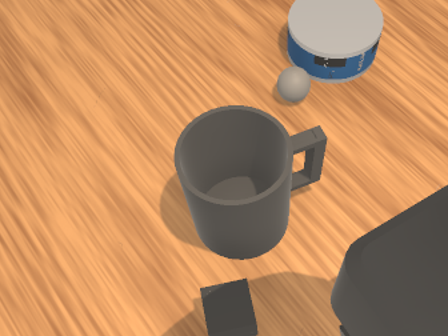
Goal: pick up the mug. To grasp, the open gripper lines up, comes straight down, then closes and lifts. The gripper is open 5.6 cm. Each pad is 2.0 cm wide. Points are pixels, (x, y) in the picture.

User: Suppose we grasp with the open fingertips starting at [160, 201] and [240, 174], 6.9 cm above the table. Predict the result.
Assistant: It's held firmly, and lifts cleanly.
